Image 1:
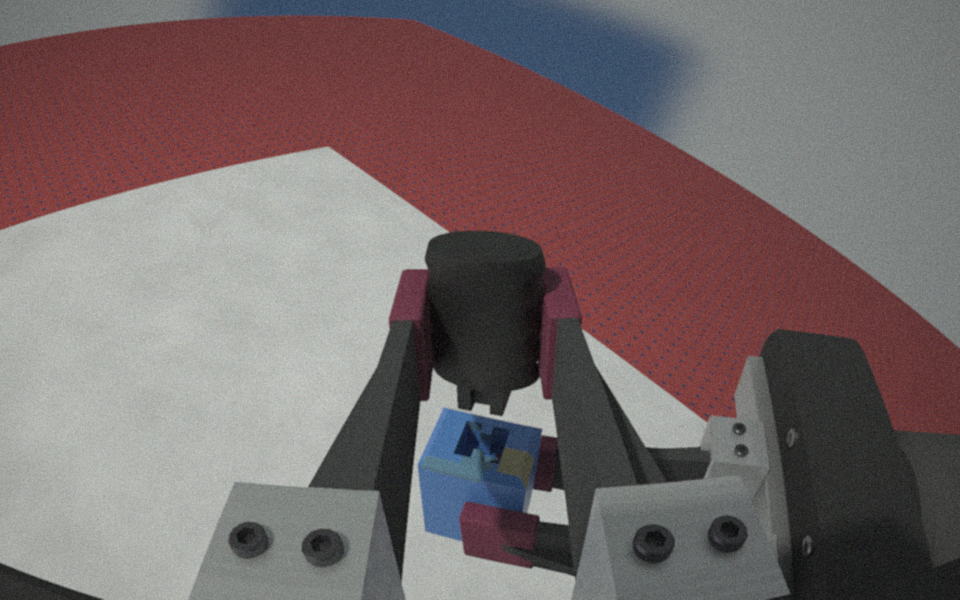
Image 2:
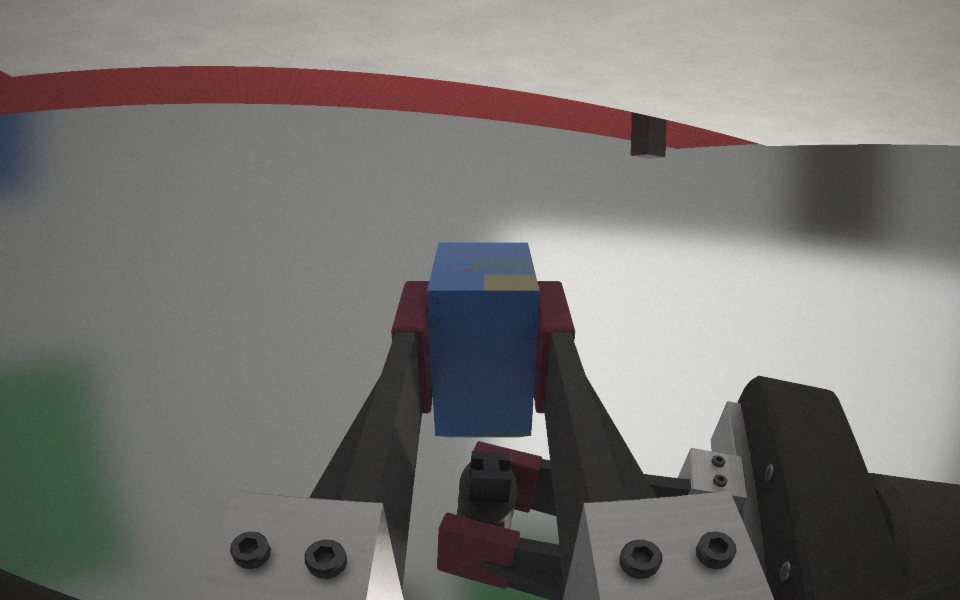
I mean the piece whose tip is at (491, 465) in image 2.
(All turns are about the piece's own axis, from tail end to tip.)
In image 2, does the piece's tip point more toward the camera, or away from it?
toward
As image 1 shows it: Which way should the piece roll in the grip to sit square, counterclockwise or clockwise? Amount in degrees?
counterclockwise, 15.5°
